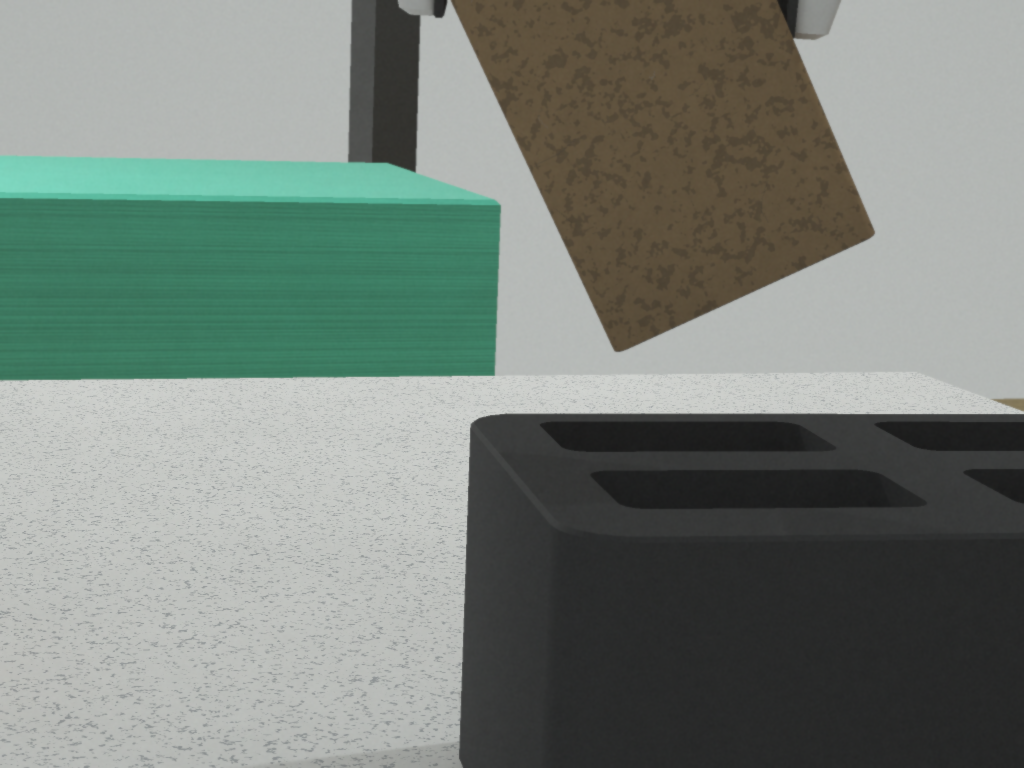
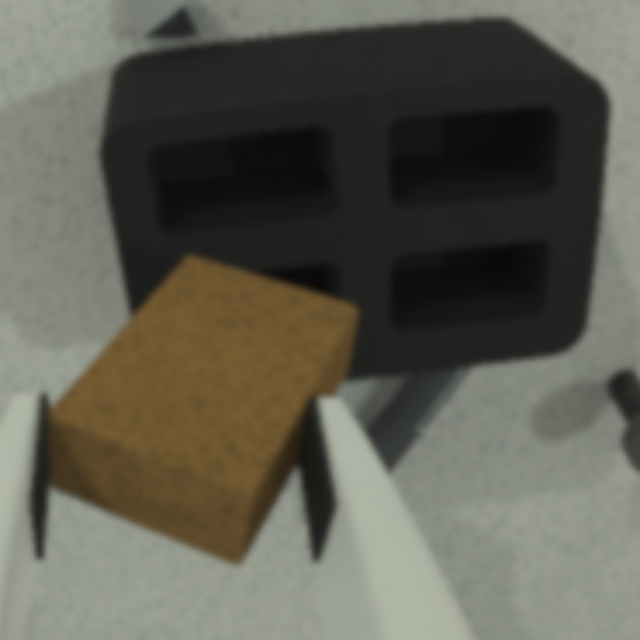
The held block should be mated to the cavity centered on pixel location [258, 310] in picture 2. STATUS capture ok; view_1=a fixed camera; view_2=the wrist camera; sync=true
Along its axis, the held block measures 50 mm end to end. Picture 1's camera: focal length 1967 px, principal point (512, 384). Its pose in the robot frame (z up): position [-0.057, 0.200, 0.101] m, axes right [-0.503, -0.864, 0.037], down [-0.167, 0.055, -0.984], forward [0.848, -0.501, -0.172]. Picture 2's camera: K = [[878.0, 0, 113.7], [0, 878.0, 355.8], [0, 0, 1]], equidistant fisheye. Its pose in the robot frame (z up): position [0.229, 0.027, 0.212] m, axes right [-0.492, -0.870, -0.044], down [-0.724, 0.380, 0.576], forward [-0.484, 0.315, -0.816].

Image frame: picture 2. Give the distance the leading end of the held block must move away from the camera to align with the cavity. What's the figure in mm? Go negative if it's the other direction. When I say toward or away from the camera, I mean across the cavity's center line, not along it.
14
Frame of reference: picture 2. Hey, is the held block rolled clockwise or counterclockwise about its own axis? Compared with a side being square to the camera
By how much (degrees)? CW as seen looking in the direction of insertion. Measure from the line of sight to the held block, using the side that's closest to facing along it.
Counterclockwise, 23 degrees
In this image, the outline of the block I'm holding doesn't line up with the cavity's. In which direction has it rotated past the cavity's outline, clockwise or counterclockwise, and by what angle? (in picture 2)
Clockwise, 10°.
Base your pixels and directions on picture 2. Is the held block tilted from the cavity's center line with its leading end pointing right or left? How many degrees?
Right, 28 degrees
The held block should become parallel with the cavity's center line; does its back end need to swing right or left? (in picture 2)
Right
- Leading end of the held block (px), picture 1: (736, 281)
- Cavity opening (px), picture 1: (755, 488)
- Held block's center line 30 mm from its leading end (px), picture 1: (639, 63)
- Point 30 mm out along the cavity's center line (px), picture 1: (770, 241)
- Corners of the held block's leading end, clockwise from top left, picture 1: (605, 323), (850, 211), (878, 235), (615, 355)
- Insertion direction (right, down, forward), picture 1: [-0.04, 0.98, 0.17]
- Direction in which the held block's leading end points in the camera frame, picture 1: [0.42, 0.87, 0.24]
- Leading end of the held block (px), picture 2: (266, 316)
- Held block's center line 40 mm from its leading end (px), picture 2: (171, 451)
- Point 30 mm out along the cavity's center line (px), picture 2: (272, 394)
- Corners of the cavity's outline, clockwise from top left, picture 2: (167, 281), (341, 261), (344, 338), (179, 358)
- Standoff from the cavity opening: 24 mm
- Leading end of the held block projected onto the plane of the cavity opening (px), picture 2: (254, 256)
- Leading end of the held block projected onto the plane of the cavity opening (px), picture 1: (726, 463)
